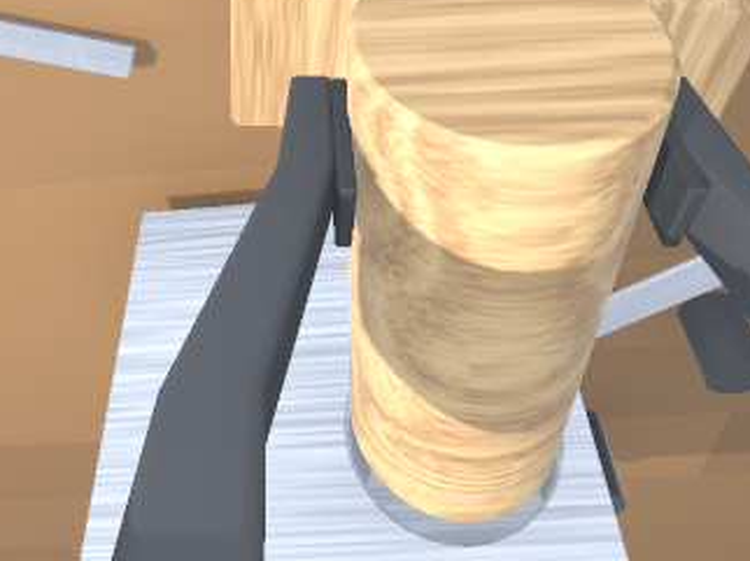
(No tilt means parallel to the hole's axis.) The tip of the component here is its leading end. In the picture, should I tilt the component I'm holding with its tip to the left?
No
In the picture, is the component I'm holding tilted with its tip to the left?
Yes
